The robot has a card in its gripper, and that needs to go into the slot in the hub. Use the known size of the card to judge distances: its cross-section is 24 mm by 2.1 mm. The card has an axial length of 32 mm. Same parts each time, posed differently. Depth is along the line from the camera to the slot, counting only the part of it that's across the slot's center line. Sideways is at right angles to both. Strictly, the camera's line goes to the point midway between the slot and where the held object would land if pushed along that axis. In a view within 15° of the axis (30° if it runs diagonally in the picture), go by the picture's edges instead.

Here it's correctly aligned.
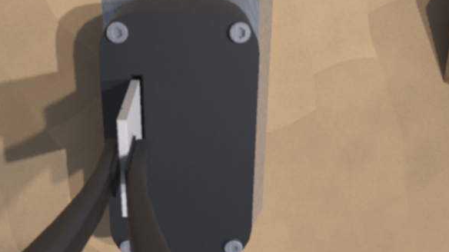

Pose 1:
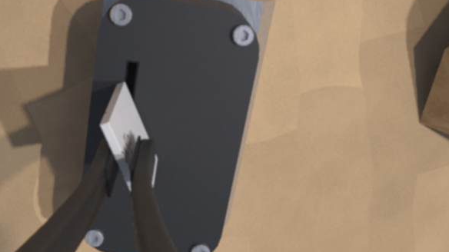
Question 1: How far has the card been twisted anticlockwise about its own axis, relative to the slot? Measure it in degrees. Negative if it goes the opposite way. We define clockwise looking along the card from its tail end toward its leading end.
29.7
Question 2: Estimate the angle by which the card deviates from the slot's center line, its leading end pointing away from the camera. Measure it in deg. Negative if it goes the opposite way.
-2.5
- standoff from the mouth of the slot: 1 mm

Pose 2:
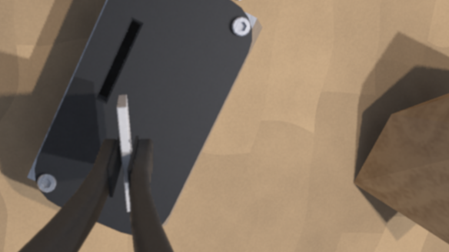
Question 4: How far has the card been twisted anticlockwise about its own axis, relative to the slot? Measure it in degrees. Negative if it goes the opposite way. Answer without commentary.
29.9
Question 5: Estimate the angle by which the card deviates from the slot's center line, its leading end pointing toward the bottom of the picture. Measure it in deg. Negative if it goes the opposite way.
0.0
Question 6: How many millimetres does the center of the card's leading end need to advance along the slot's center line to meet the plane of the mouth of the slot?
Hard to tell when looking along the axis: roughly 4 to 22 mm. A look from the side would help.

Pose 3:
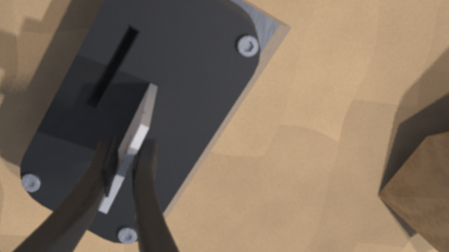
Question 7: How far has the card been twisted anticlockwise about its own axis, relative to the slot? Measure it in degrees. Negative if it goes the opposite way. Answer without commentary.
4.4
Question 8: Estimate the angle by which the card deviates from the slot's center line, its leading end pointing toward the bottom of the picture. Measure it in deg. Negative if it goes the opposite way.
-2.7
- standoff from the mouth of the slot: 0 mm

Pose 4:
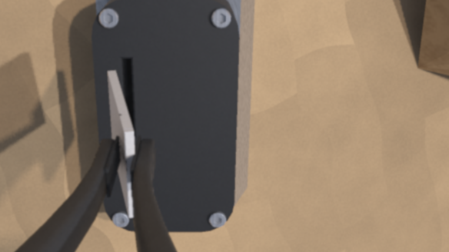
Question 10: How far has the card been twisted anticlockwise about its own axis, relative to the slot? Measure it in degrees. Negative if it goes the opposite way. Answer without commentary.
0.0
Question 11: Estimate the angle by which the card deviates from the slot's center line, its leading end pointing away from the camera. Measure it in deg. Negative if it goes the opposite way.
-4.4
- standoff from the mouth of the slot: 19 mm

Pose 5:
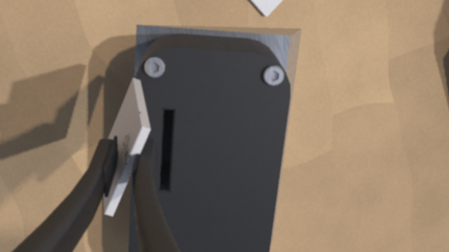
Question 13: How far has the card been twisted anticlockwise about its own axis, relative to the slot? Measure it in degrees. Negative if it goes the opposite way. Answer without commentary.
-19.5
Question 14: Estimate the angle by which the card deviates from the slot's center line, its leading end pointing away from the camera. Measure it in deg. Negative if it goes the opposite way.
-3.4
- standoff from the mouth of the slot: 2 mm

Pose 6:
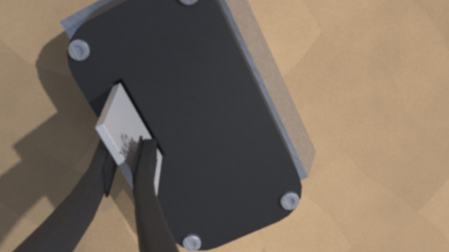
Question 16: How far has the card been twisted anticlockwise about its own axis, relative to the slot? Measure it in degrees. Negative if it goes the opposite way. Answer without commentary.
0.0
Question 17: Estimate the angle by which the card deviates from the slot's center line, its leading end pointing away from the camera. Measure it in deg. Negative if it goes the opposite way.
0.1
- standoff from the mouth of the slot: 1 mm

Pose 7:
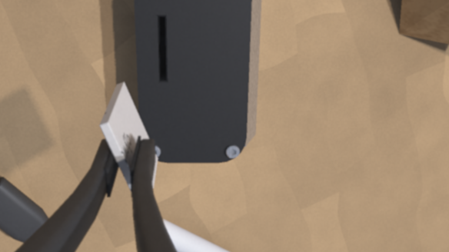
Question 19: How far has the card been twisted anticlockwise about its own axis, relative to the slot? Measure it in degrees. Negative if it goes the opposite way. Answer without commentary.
20.8
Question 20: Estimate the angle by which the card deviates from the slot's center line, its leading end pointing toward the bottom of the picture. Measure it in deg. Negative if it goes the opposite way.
0.0
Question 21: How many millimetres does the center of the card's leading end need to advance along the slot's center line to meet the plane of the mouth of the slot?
Hard to tell when looking along the axis: roughly 58 to 82 mm. A look from the side would help.
